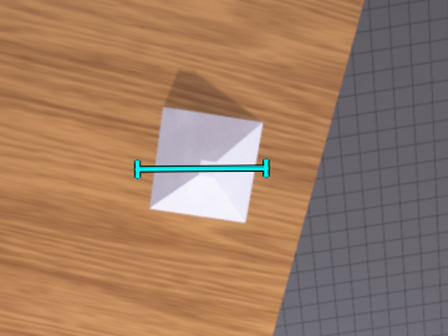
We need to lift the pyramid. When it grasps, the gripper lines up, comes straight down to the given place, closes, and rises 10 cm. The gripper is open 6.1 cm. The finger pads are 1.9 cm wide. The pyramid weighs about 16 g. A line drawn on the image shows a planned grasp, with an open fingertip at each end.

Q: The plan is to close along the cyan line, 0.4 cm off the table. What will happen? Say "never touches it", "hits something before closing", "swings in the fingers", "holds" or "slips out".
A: slips out
